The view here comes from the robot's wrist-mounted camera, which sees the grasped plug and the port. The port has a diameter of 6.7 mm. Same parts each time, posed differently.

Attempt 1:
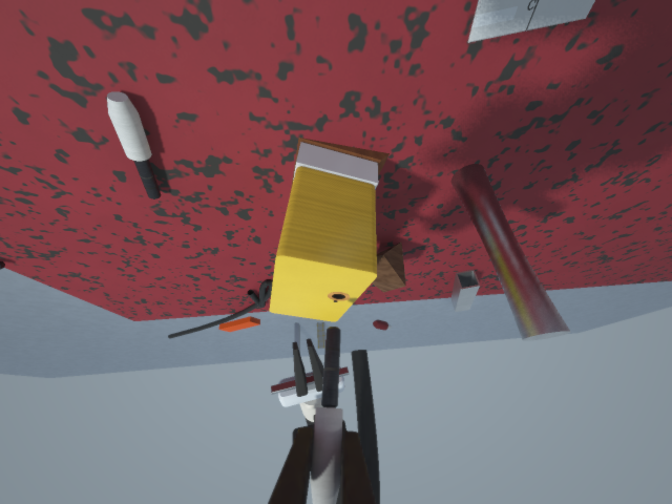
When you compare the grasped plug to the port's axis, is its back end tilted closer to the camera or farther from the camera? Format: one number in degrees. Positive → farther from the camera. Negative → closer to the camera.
0
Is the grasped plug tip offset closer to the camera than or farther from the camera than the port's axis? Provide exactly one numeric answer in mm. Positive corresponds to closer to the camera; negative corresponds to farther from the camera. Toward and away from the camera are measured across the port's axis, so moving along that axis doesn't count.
1.9
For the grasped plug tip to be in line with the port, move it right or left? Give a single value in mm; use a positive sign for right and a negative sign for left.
1.2
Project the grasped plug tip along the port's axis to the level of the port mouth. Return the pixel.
[336, 294]
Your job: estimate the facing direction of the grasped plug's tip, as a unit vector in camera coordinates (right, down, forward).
[0.05, -0.84, 0.54]

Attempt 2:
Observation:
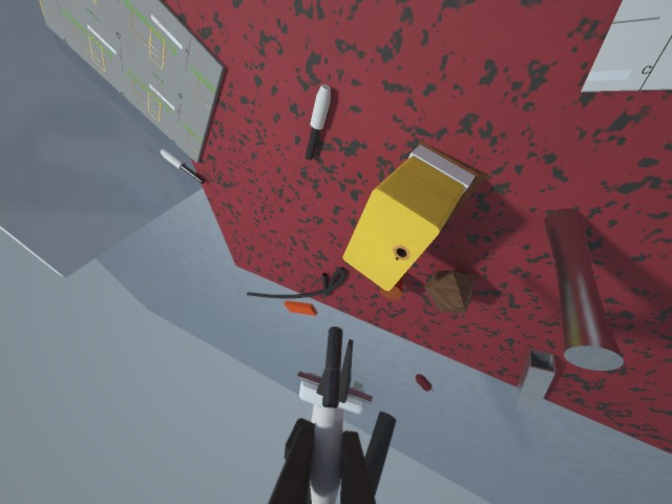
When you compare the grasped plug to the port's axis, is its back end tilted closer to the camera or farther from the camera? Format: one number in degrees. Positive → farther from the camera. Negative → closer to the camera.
6
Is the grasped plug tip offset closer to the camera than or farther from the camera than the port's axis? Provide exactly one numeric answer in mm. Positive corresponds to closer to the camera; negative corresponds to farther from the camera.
0.9
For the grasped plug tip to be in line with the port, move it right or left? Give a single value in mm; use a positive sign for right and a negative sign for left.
4.3
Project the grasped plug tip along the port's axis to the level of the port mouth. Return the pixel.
[395, 247]
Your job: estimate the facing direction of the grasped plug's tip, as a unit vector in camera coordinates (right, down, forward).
[0.07, -0.84, 0.54]

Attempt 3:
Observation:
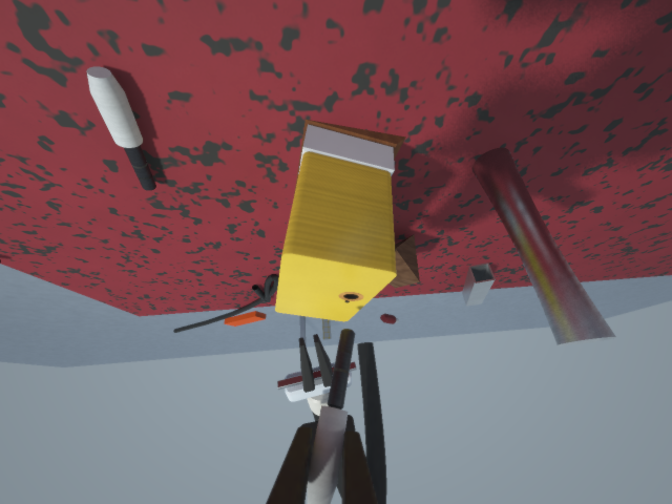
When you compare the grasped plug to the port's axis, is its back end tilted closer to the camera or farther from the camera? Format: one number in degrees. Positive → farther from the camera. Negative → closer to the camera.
-4
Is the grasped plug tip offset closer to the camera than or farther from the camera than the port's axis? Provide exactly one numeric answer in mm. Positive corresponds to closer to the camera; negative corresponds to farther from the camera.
-9.3
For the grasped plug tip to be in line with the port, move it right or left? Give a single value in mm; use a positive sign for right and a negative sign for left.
0.5
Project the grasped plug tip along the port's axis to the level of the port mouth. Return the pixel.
[349, 303]
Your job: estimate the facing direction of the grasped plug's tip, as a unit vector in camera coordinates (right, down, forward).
[0.20, -0.81, 0.55]

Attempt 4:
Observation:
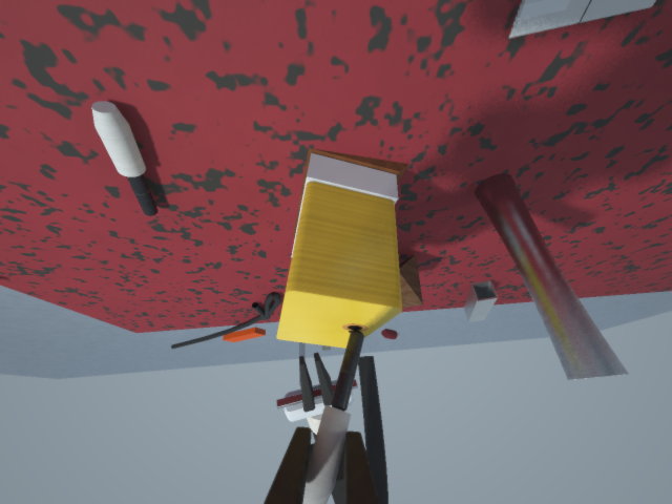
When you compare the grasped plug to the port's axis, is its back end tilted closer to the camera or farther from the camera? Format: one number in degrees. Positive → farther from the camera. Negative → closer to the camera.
-1
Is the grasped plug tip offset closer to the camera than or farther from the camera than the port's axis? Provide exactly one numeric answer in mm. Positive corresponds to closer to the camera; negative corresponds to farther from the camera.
-4.4
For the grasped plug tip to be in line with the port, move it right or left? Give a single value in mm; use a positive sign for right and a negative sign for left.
-1.3
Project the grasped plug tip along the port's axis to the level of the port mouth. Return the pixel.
[358, 330]
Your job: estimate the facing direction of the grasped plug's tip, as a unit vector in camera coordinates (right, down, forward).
[0.29, -0.80, 0.53]

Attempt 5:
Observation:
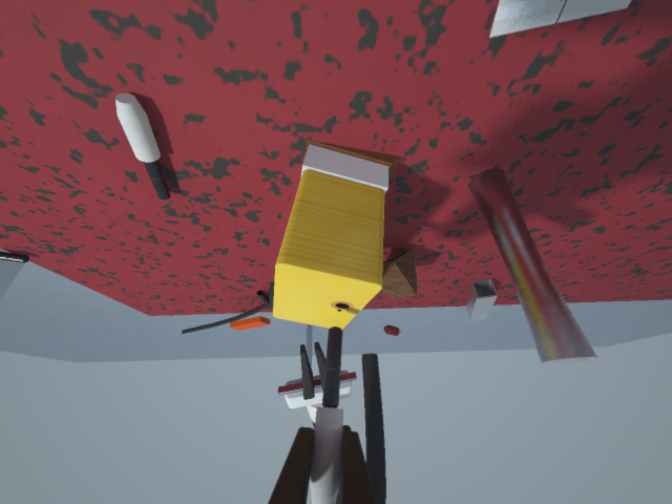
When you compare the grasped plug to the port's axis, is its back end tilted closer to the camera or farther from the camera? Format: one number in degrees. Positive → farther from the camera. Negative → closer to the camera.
0
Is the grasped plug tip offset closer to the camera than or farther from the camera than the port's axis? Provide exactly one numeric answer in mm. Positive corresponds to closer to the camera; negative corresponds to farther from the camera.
-0.7
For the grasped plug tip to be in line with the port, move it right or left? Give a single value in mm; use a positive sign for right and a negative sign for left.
1.7
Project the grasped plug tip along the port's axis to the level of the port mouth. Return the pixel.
[338, 305]
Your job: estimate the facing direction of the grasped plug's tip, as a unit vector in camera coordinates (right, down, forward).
[0.07, -0.84, 0.54]
